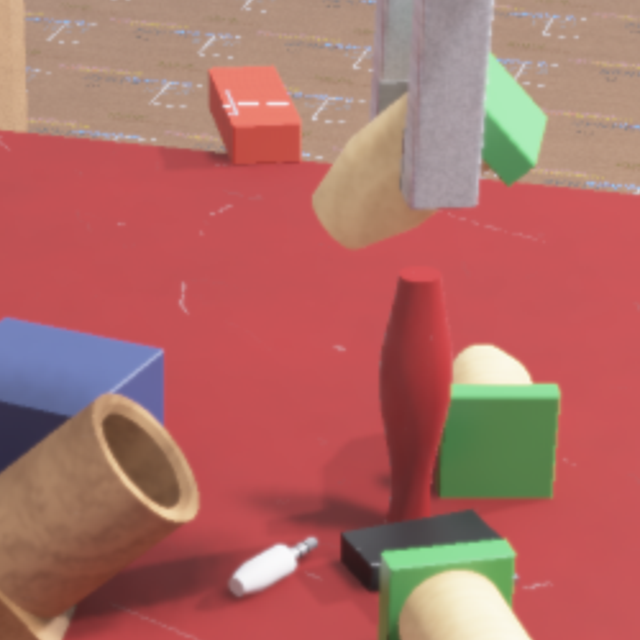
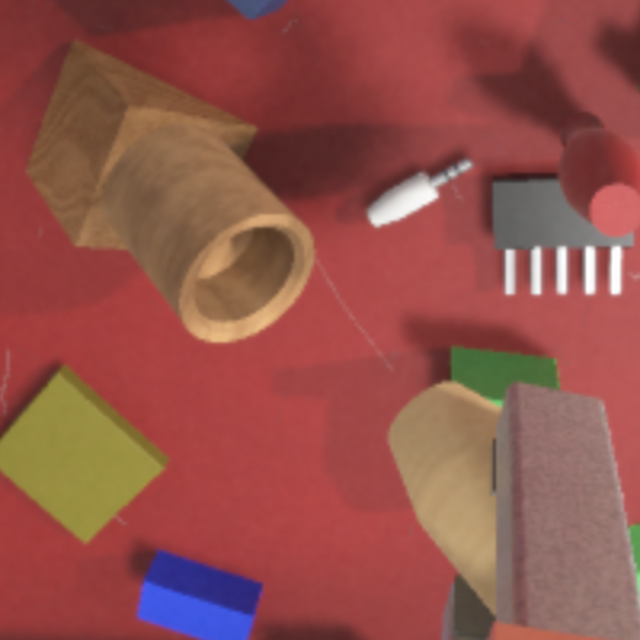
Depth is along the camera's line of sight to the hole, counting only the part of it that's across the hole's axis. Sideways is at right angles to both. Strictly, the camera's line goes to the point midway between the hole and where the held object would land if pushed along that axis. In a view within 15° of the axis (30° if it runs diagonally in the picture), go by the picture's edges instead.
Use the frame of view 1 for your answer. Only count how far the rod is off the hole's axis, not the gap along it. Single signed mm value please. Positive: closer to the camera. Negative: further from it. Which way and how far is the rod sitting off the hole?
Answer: -16.0
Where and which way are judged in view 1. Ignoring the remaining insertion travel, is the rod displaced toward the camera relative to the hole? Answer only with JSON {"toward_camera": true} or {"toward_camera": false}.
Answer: {"toward_camera": false}
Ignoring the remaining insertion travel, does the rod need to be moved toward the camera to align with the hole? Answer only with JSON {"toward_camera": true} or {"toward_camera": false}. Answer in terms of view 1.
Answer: {"toward_camera": true}
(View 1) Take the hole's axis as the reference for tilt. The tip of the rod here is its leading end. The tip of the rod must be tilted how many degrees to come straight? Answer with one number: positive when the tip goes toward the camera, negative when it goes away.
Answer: +2.1°
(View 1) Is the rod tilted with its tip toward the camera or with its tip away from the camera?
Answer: It's tilted 2.1° with its tip away from the camera.
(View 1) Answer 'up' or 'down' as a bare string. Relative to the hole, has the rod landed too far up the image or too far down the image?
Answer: up
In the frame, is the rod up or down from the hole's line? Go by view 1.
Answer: It's up from the line in the frame.
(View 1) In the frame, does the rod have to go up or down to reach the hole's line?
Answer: It has to go down in the frame.
